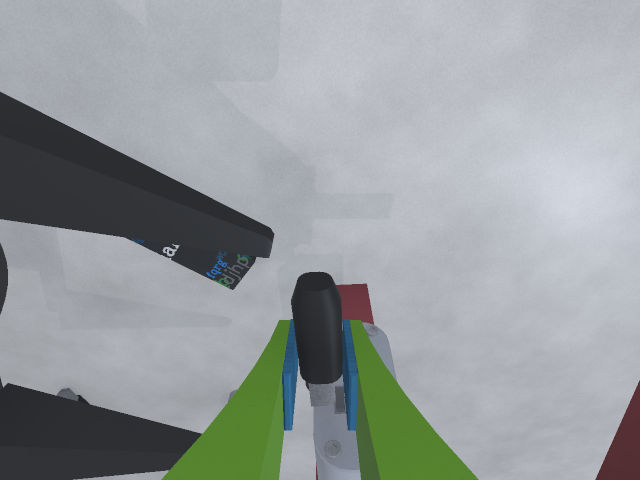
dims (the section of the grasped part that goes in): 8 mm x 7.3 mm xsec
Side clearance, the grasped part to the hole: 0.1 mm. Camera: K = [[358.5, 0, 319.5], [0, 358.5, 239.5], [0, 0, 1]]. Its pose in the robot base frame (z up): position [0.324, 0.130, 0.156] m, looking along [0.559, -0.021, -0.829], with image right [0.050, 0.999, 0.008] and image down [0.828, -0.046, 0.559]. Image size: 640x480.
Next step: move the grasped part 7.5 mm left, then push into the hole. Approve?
No. That move goes the wrong way. Shift the grasped part 7.5 mm right. Then slide it straight in.
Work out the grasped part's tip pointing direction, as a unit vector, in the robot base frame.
[1.00, 0.00, 0.00]
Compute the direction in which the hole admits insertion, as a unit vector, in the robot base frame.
[1.00, 0.00, 0.00]
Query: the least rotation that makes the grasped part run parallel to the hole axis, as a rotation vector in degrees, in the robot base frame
[0, 0, 0]
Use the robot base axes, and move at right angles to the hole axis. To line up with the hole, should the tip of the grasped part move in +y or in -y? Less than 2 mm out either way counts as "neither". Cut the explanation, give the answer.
+y
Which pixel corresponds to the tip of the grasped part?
[323, 394]
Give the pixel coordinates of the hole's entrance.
[347, 398]
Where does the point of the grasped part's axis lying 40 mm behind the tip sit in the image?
[316, 297]
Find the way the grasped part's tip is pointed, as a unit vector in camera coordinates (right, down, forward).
[0.05, 0.83, 0.56]
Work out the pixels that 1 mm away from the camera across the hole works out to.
3.0
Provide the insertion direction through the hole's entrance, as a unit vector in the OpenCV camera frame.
[0.05, 0.83, 0.56]
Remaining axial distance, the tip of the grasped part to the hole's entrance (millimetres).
3.1 mm
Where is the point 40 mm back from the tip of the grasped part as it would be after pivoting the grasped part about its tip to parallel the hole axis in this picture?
[316, 297]
